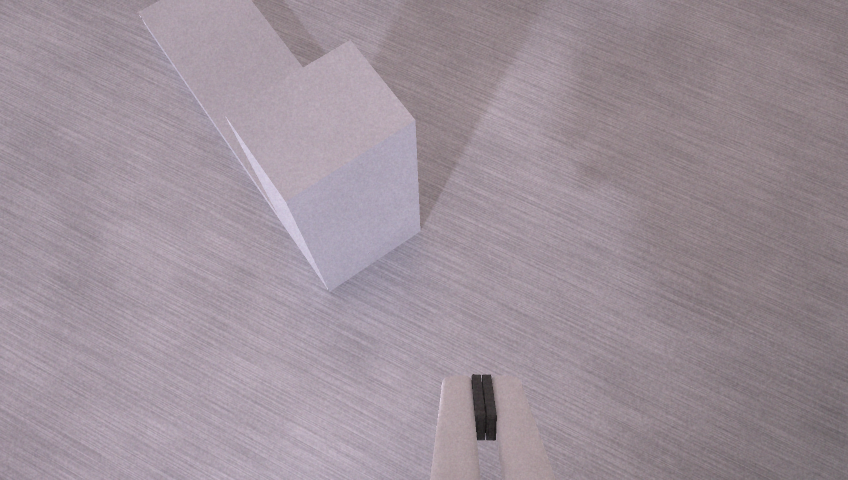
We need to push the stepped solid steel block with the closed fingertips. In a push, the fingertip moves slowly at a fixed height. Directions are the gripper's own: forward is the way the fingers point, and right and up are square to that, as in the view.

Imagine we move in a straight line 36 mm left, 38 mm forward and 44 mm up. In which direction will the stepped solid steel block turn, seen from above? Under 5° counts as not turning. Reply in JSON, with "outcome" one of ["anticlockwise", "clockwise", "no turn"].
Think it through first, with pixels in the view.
The push goes from (480, 385) to (323, 139).
In the view, it goes mostly up.
The center of mass is at (305, 146). Projected to the push's height, it's at (278, 68).
The push's line passes through the center of mass.
Pushing up, through the center of mass, slides it with almost no turn.
Answer: {"outcome": "no turn"}
